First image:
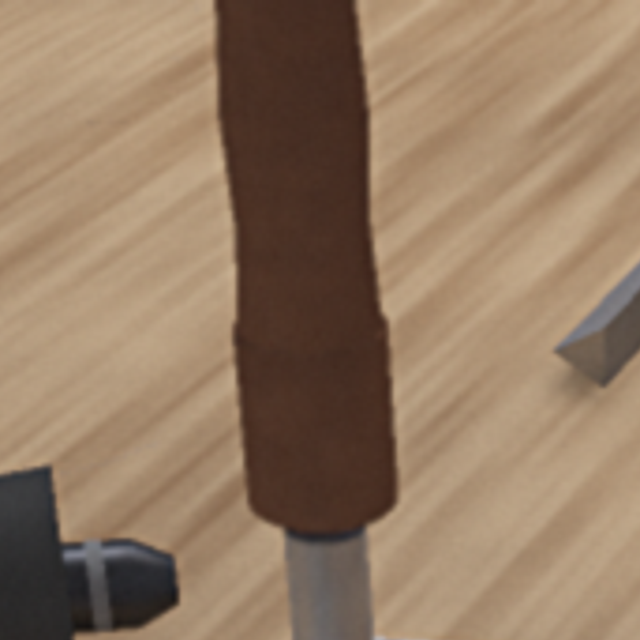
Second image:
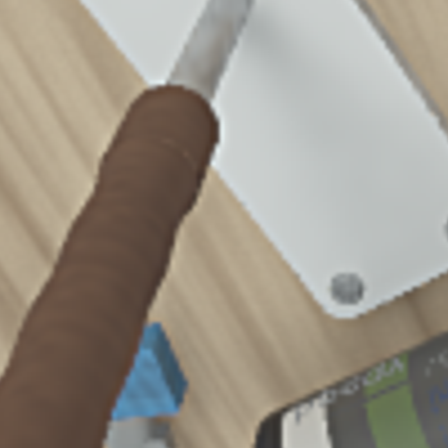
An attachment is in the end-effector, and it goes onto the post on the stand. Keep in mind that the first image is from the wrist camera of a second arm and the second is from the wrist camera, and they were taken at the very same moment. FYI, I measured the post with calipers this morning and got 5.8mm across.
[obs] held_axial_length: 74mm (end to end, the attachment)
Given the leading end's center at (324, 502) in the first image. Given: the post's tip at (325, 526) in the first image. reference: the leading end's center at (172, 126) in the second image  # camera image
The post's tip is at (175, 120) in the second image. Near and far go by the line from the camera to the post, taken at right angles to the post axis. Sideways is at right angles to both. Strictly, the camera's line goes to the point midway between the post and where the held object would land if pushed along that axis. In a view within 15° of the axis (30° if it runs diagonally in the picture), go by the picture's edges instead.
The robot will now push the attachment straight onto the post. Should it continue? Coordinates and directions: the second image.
Yes. It's lined up and straight, so guide it straight on.
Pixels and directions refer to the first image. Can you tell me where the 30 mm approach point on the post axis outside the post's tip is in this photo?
(291, 88)
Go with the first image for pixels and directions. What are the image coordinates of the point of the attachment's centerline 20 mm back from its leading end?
(302, 216)
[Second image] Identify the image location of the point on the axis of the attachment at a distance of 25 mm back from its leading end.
(120, 244)
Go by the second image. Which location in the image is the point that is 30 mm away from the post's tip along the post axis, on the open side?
(112, 264)
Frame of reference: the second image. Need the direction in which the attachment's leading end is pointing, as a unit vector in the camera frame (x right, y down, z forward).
[0.08, -0.65, 0.76]
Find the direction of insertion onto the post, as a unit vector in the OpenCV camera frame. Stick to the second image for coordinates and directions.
[0.08, -0.65, 0.76]
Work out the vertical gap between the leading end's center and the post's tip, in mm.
1.7
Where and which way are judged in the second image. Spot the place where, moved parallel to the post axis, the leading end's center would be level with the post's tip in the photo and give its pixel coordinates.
(175, 120)
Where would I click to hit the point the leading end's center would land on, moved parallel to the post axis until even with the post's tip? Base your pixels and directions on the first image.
(325, 526)
